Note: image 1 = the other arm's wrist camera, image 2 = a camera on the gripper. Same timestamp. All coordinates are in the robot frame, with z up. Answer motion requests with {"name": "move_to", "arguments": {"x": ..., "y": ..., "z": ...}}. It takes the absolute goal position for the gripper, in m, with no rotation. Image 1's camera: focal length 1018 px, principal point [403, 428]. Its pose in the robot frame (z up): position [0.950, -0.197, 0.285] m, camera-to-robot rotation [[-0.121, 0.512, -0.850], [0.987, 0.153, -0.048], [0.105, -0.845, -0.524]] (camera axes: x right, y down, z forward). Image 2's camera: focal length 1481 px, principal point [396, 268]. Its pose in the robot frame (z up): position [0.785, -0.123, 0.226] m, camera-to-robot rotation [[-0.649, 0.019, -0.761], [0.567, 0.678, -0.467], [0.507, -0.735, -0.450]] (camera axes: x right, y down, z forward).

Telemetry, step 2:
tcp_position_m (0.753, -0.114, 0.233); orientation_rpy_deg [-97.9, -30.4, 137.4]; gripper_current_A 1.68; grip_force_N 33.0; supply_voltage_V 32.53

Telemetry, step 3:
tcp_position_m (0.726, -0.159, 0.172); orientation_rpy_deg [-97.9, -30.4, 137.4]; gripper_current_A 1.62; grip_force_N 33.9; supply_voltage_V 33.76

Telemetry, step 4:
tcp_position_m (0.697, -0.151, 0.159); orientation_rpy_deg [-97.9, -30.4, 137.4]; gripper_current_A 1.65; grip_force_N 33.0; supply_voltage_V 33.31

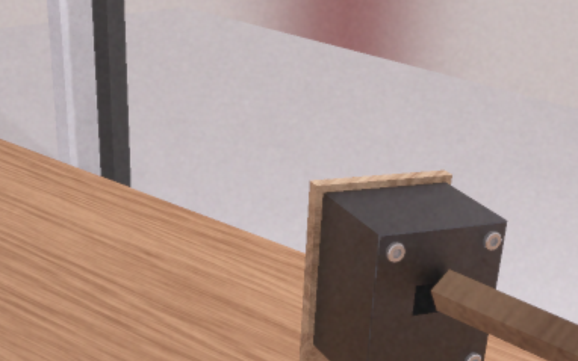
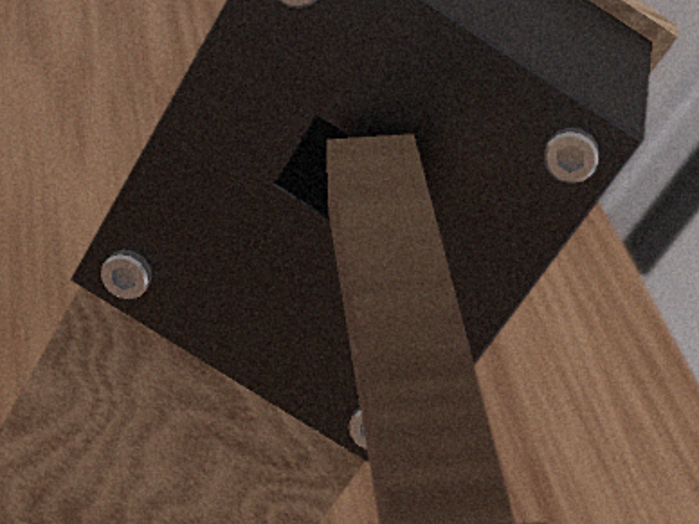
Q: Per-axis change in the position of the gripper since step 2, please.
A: (-0.056, -0.037, -0.074)
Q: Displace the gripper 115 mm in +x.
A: {"name": "move_to", "arguments": {"x": 0.812, "y": -0.151, "z": 0.159}}
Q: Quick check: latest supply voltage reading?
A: 33.31 V
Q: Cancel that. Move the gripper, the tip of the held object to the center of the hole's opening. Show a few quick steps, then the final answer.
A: Now at (0.697, -0.151, 0.159)
Move by (0.000, -0.004, -0.004)
x: 0.697 + 0.000 = 0.697
y: -0.151 - 0.004 = -0.155
z: 0.159 - 0.004 = 0.155
Final answer: {"name": "move_to", "arguments": {"x": 0.697, "y": -0.155, "z": 0.155}}
